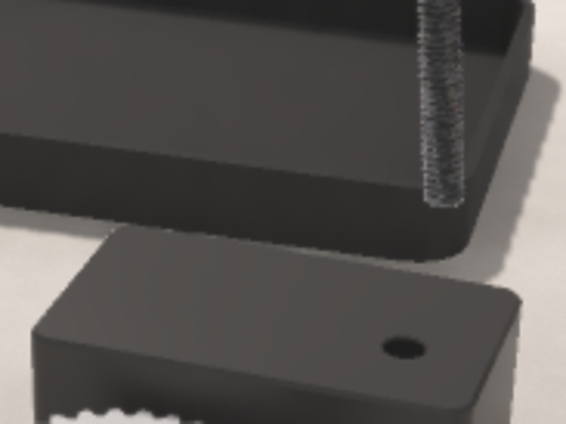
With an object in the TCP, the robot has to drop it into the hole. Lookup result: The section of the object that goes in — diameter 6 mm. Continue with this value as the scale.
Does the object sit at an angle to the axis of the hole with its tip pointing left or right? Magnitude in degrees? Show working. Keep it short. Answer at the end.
Tip at [444, 199]
20 mm back along its center line: [440, 65]
If it were straight, that would be at [454, 67]
The difference has a component of 13.4 px left
At about 7.19 px/mm, that's 13.4 / 7.19 = 1.9 mm
Its top leans asin(1.9 / 20) = 5° that way, so its tip points right
=> Right, 5 degrees
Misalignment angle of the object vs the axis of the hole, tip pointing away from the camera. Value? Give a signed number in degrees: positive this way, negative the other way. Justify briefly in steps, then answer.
Tip at [444, 199]
20 mm back along its center line: [440, 65]
If it were straight, that would be at [454, 67]
The difference has a component of 1.6 px away from the camera
At about 2.75 px/mm, that's 1.6 / 2.75 = 0.6 mm
Its top leans asin(0.6 / 20) = 2° that way, so its tip points toward the camera
=> -2
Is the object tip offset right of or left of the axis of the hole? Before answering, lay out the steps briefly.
Tip at [444, 199], hole at [404, 347]
Gap along the axis ≈ 26.4 mm
Pushed straight in, it lands at [432, 360]
Its miss has a component of 28.8 px right
Scale that way ≈ 6.64 px/mm
Offset = 28.8 / 6.64 = 4.3 mm
=> Right
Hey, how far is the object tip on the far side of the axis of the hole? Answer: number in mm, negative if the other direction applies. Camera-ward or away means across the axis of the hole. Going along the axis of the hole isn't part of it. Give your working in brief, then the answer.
Tip at [444, 199], hole at [404, 347]
Gap along the axis ≈ 26.4 mm
Pushed straight in, it lands at [432, 360]
Its miss has a component of 11.5 px toward the camera
Scale that way ≈ 3.21 px/mm
Offset = 11.5 / 3.21 = 3.6 mm
=> -3.6
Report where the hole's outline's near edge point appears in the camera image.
[403, 357]
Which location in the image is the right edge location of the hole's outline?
[426, 348]
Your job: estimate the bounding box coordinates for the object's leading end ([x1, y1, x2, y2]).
[424, 191, 464, 207]
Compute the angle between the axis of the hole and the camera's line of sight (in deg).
61 degrees
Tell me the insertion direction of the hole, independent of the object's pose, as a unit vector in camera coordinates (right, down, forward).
[-0.07, 0.82, 0.56]
